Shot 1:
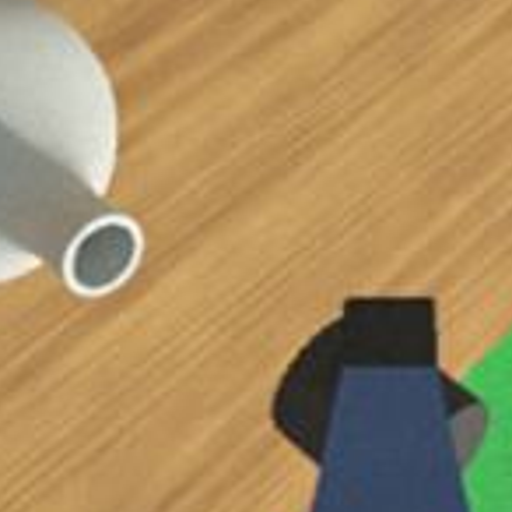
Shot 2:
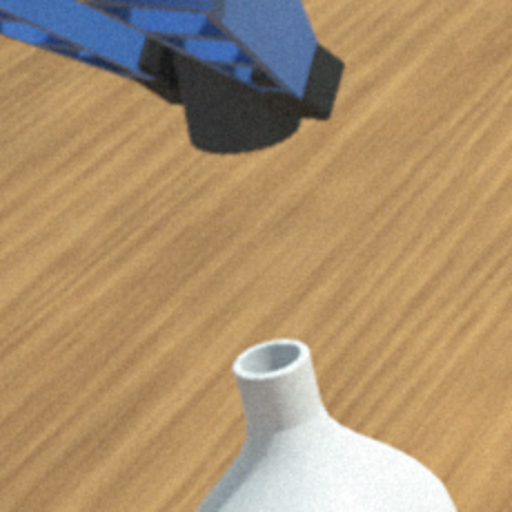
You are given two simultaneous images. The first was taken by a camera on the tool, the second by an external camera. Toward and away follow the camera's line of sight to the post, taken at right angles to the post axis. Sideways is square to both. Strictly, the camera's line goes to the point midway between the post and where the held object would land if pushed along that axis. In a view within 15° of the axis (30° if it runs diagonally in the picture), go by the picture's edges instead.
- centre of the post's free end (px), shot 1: (104, 256)
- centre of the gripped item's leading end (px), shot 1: (325, 373)
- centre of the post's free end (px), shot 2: (270, 358)
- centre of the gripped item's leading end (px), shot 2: (245, 131)
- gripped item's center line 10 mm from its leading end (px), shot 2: (237, 82)
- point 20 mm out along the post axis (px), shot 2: (247, 266)
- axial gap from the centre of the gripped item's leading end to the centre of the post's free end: 44.6 mm
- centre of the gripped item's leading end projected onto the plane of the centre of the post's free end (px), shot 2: (295, 337)
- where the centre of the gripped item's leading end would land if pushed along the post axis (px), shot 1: (146, 231)

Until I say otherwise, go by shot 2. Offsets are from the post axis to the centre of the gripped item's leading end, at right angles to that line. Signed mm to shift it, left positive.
5.7 mm

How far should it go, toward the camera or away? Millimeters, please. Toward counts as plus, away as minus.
+6.3 mm

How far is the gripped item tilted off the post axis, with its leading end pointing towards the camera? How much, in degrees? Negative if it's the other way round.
-2

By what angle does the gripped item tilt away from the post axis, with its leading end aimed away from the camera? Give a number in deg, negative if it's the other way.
+2

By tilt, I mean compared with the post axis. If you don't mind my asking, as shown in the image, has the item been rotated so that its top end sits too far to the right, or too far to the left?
Its top end sits 3° too far to the right.

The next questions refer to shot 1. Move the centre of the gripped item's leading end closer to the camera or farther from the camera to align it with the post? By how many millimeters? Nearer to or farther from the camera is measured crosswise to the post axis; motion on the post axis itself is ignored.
closer, 3.7 mm

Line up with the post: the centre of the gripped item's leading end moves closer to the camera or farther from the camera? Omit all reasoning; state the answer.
closer
